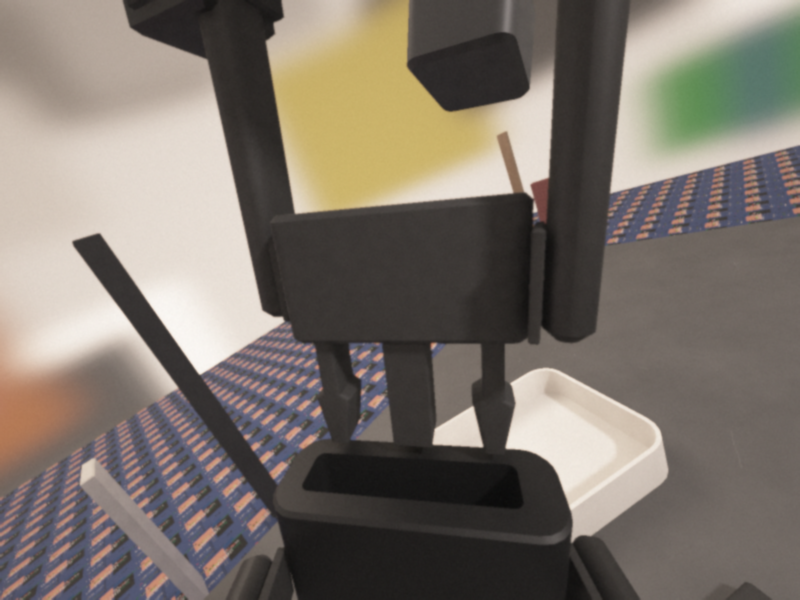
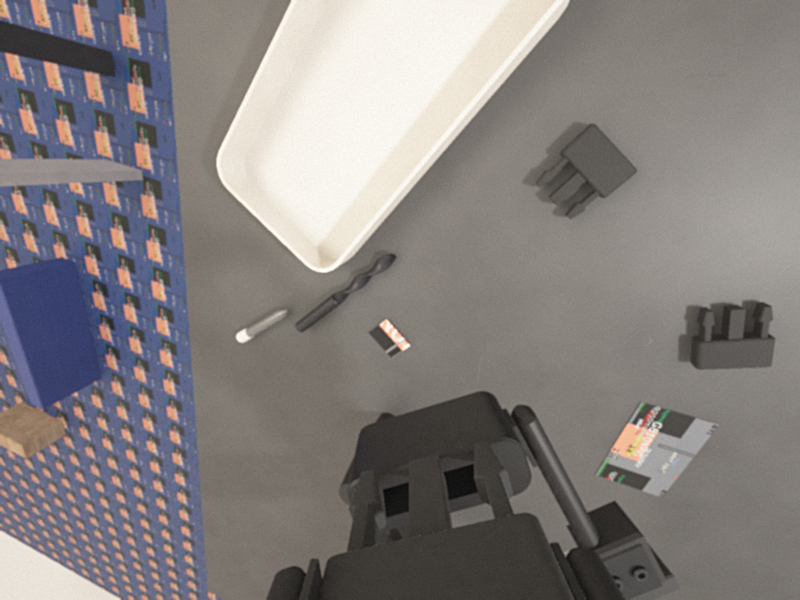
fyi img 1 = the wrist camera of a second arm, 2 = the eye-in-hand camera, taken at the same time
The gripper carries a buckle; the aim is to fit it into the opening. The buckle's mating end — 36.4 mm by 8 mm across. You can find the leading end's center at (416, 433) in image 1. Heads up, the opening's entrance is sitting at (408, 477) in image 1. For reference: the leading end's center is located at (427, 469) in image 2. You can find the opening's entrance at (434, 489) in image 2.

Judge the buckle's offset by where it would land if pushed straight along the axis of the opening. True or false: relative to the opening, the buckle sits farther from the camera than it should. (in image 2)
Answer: False
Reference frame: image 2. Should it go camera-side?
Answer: No.
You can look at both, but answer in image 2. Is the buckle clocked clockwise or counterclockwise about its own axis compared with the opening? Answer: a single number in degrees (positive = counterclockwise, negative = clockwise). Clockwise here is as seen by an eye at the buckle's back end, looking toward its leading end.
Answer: -2
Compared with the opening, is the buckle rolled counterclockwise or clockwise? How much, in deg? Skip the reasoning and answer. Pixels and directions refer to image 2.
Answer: 2 degrees clockwise
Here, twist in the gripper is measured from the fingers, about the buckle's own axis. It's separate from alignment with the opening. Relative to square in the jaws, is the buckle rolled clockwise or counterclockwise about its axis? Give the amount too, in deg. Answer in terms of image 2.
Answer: 11 degrees counterclockwise
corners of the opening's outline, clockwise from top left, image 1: (319, 452), (516, 464), (525, 510), (298, 490)
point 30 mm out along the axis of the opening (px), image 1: (394, 317)
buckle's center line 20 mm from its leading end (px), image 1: (407, 340)
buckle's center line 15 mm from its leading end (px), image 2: (431, 522)
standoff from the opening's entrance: 2.4 mm
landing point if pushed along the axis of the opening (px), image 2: (426, 463)
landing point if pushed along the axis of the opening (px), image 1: (417, 443)
